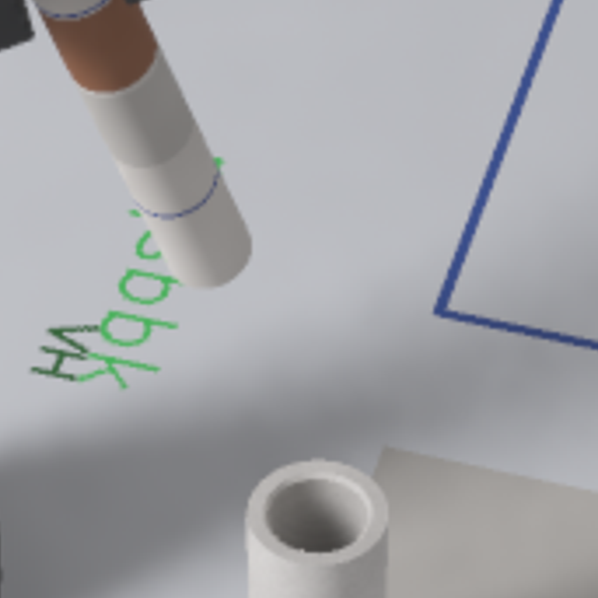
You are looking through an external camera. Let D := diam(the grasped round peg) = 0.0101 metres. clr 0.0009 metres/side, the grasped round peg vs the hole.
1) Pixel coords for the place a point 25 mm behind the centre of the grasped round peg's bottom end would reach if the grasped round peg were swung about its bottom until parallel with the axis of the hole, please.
(207,92)
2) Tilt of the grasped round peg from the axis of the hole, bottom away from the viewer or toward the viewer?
away
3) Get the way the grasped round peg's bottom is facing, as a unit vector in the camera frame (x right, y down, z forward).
[0.23, 0.52, 0.82]
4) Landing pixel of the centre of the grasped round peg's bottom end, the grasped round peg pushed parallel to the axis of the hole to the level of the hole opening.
(212,464)
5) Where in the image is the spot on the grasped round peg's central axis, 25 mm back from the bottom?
(153,137)
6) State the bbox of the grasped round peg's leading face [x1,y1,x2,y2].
[167, 213, 252, 288]
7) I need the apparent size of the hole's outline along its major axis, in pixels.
100
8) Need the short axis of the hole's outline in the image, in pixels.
74
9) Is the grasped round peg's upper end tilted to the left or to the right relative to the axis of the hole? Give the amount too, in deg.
14° left
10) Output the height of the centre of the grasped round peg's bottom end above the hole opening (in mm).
36.3
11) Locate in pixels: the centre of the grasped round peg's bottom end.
(209,251)
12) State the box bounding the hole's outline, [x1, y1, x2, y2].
[268, 475, 367, 549]
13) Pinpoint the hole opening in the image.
(317,512)
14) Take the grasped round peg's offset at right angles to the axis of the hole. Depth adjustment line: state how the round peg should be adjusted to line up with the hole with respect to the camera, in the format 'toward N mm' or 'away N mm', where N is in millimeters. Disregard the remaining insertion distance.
toward 7.8 mm
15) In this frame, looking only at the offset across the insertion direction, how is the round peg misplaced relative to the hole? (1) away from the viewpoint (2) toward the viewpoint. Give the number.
1
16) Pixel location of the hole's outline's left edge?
(268,512)
